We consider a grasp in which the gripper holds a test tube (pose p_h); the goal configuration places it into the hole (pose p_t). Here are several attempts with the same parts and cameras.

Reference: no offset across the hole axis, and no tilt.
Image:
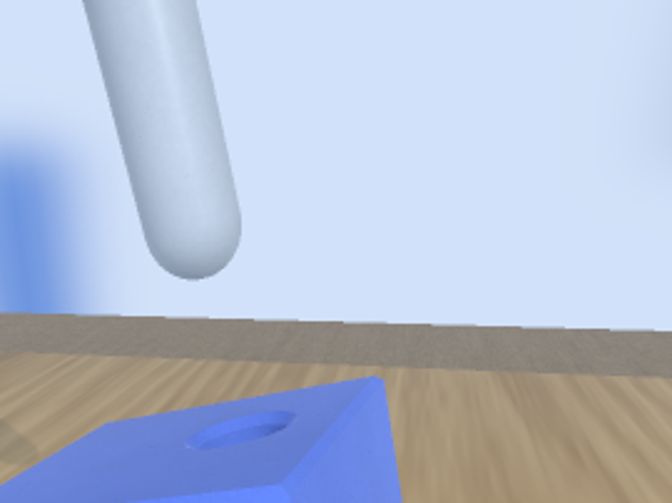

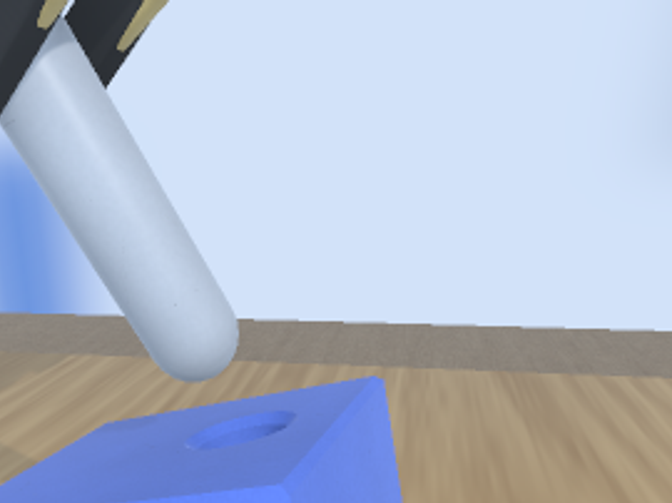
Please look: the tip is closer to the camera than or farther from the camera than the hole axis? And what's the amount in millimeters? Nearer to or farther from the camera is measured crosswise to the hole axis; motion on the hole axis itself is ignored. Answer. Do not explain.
farther, 1 mm
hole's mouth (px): (240, 429)
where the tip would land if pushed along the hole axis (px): (230, 430)

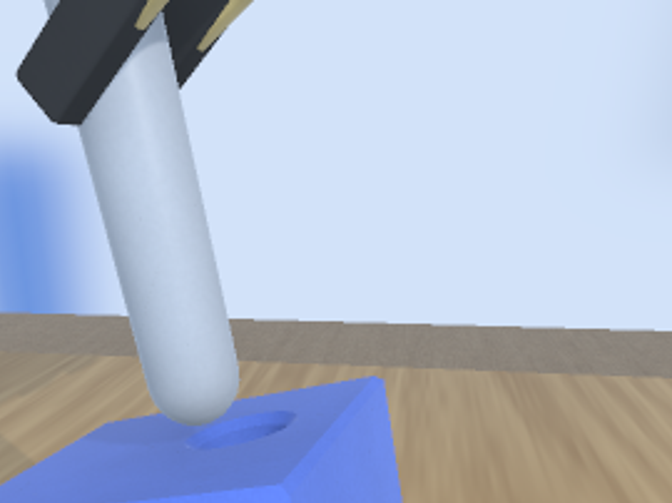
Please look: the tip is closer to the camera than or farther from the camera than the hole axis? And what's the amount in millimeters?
closer, 2 mm
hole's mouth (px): (240, 429)
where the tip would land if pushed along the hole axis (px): (208, 440)
